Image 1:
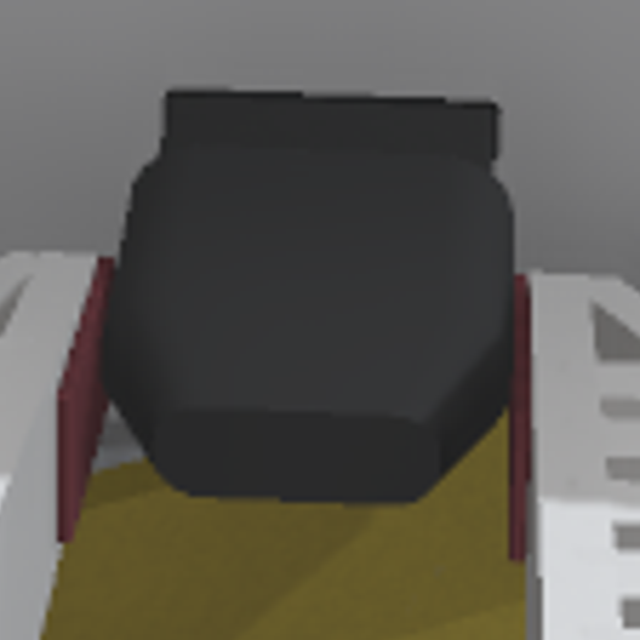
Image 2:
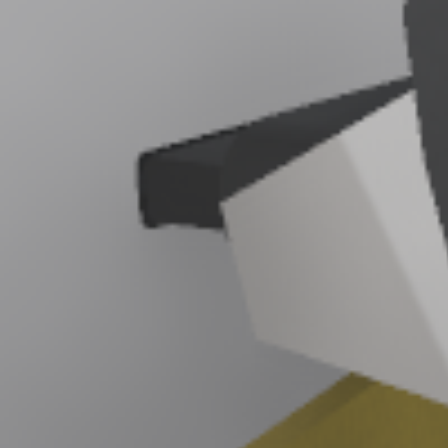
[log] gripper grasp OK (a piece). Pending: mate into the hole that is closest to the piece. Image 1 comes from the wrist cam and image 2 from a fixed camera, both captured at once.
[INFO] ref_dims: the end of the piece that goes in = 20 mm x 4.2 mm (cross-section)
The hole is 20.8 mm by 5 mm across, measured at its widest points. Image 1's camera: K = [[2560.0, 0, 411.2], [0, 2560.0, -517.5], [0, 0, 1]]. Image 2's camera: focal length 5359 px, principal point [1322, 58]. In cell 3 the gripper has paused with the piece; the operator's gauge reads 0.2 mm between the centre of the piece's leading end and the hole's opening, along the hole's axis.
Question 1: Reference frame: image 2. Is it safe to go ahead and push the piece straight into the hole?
Yes. It's lined up and straight, so slide it straight in.

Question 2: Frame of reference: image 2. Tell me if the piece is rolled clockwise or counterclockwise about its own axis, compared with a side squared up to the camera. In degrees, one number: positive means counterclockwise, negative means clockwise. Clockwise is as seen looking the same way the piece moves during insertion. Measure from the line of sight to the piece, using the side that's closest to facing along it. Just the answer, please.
16.9
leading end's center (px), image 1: [331, 126]
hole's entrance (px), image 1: [332, 126]
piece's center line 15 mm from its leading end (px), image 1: [312, 299]
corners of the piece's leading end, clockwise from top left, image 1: [168, 92], [494, 105], [492, 160], [170, 147]
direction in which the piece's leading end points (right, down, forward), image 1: [0.04, -0.42, 0.91]
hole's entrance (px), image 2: [260, 158]
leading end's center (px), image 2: [261, 157]
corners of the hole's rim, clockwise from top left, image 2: [133, 154], [373, 87], [380, 162], [141, 232]
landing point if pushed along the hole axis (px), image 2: [259, 156]
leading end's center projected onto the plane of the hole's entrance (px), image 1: [331, 124]
